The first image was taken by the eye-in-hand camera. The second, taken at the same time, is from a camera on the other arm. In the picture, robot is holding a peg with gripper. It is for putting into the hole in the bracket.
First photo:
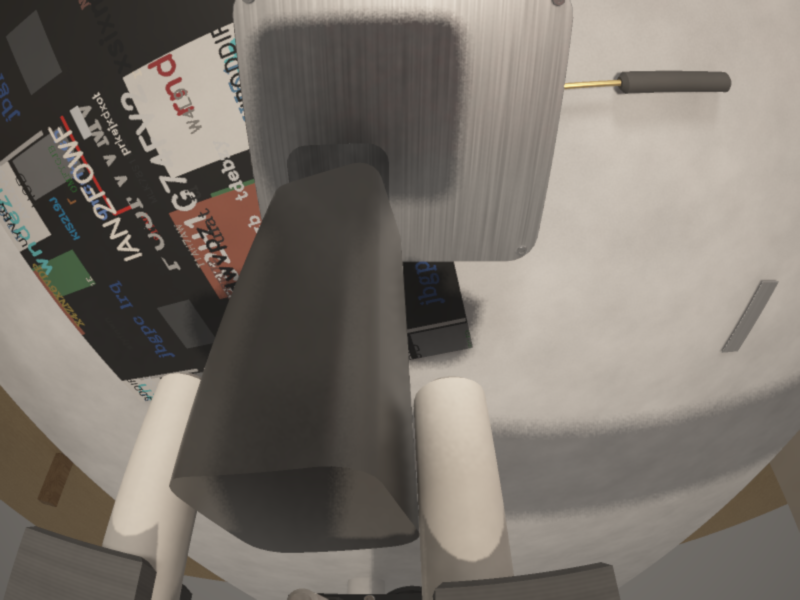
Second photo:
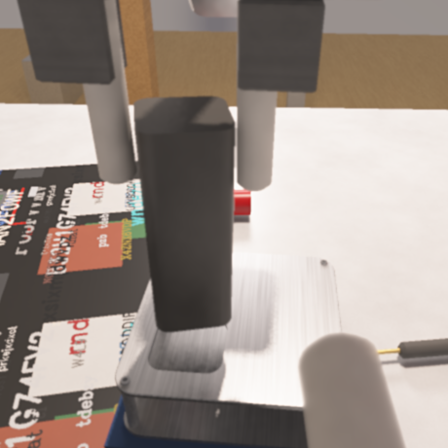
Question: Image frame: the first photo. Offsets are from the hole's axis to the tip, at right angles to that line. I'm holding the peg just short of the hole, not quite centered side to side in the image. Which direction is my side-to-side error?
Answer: Rightward.

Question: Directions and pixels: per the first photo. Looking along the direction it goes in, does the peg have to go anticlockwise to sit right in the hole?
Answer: No

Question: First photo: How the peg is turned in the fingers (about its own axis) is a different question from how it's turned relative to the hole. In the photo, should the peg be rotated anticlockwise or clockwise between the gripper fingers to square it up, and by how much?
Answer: It should be rotated 15° clockwise between the fingers.

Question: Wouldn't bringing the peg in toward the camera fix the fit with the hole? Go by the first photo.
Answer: No
